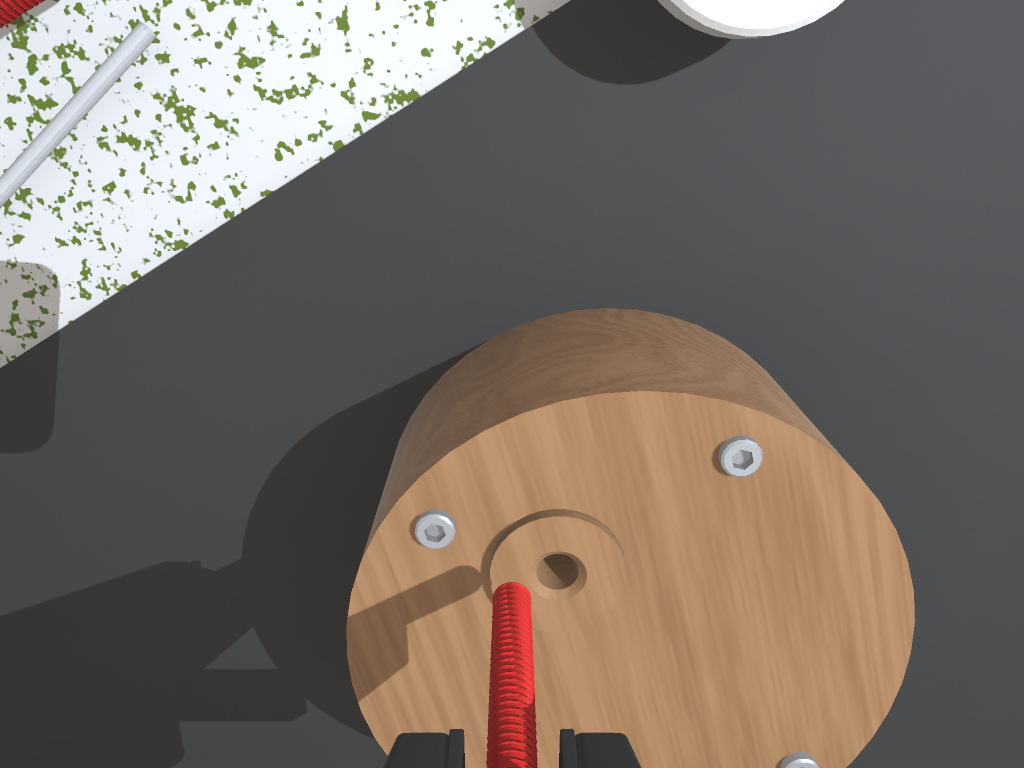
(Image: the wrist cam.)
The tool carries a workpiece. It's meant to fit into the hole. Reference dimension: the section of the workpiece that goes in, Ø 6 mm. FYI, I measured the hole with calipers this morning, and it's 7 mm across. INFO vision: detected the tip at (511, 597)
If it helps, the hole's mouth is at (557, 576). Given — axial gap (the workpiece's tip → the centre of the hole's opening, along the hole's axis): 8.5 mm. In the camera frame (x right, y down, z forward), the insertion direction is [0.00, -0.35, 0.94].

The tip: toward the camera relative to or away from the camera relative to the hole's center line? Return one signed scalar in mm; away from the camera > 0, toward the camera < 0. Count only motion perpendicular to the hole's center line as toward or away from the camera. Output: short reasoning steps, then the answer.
Tip at (511, 597), hole at (557, 576)
Gap along the axis ≈ 8.5 mm
Pushed straight in, it lands at (511, 565)
Its miss has a component of 12.3 px toward the camera
Scale that way ≈ 5.22 px/mm
Offset = 12.3 / 5.22 = 2.4 mm
Answer: -2.4
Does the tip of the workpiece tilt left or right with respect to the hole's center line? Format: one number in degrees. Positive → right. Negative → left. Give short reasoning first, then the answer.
Tip at (511, 597)
30 mm back along its center line: (511, 748)
If it were straight, that would be at (511, 750)
The difference has a component of 0.2 px right
At about 8.47 px/mm, that's 0.2 / 8.47 = 0.0 mm
Its back end leans asin(0.0 / 30) = 0° that way
Answer: 0
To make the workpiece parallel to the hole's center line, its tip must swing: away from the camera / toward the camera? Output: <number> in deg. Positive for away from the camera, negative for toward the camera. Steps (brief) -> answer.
Tip at (511, 597)
30 mm back along its center line: (511, 748)
If it were straight, that would be at (511, 750)
The difference has a component of 1.4 px toward the camera
At about 6.58 px/mm, that's 1.4 / 6.58 = 0.2 mm
Its back end leans asin(0.2 / 30) = 0° that way
Answer: 0
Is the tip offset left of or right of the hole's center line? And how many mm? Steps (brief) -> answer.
Tip at (511, 597), hole at (557, 576)
Gap along the axis ≈ 8.5 mm
Pushed straight in, it lands at (511, 565)
Its miss has a component of 45.4 px left
Scale that way ≈ 6.12 px/mm
Offset = 45.4 / 6.12 = 7.4 mm
Answer: left, 7.4 mm
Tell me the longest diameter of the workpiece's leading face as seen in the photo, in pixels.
37 px
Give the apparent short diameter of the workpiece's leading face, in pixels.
32 px
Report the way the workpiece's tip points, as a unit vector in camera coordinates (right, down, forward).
[0.00, -0.35, 0.94]
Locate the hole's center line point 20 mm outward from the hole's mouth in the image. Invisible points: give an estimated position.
(565, 658)
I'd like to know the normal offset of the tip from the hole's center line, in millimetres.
7.8 mm
